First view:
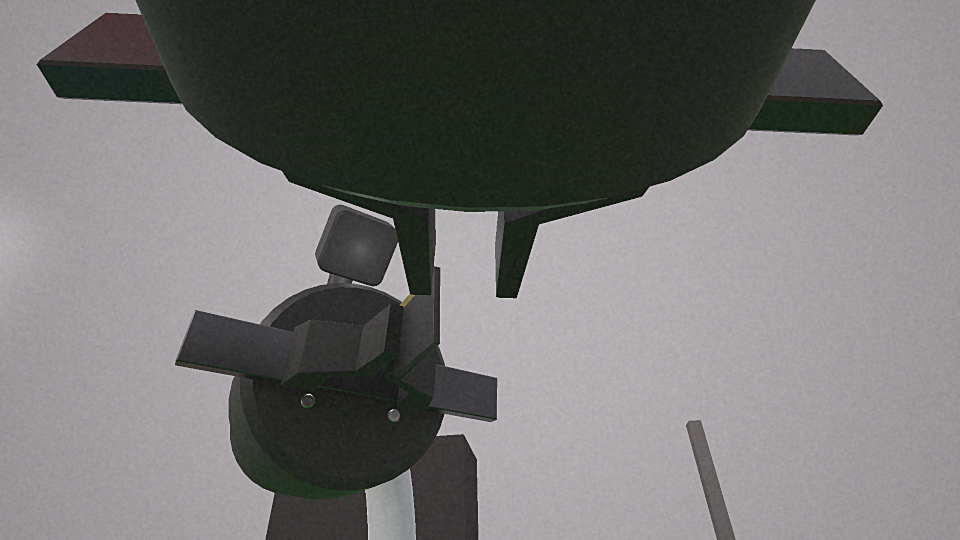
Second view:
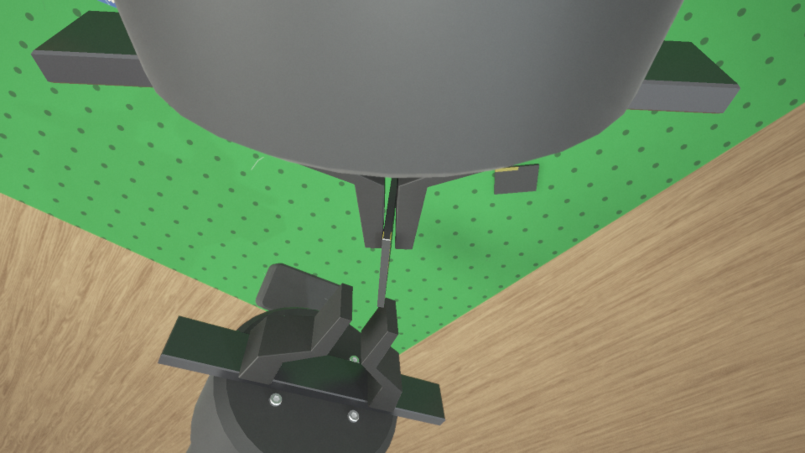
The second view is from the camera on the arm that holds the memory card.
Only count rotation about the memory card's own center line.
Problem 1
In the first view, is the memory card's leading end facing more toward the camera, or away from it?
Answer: Toward
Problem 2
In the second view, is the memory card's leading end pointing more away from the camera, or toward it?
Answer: Away
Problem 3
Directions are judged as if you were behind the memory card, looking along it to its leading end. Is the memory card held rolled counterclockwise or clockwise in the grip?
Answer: Clockwise
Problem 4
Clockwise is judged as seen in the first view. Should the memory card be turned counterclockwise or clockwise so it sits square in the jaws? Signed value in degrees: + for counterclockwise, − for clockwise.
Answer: -4
